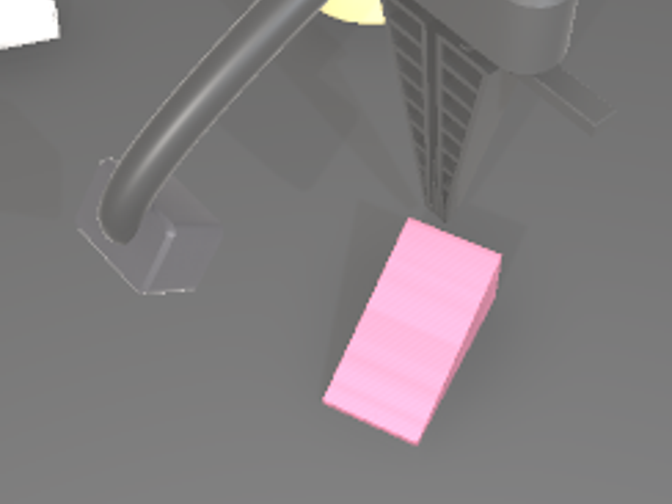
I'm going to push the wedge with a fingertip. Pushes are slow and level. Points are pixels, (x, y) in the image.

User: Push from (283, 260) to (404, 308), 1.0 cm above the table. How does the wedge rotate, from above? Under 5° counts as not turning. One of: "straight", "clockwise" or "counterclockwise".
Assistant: straight
